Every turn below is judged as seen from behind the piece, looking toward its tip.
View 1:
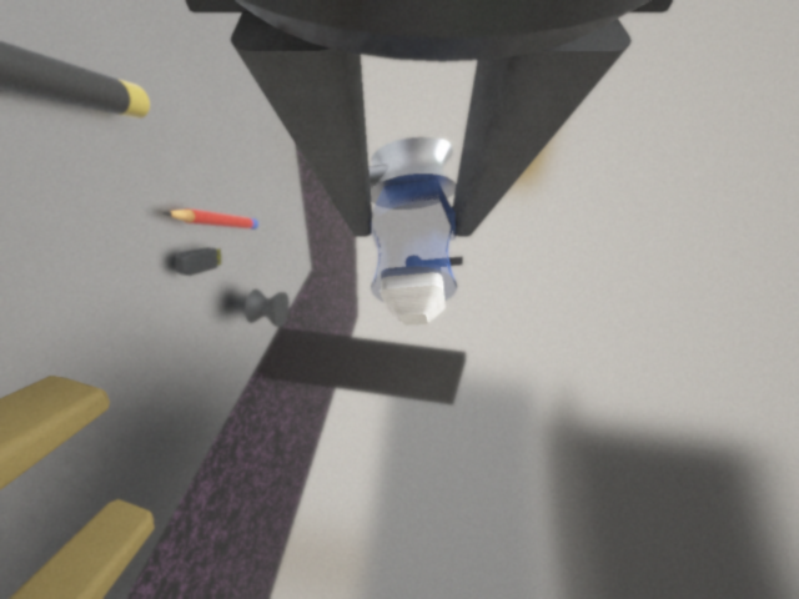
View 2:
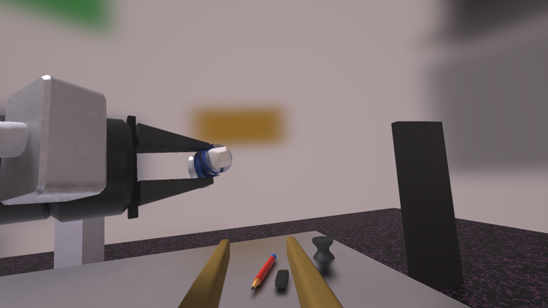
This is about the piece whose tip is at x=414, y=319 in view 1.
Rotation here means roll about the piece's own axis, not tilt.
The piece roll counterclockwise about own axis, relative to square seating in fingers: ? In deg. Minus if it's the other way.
-10
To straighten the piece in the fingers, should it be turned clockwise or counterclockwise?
Counterclockwise
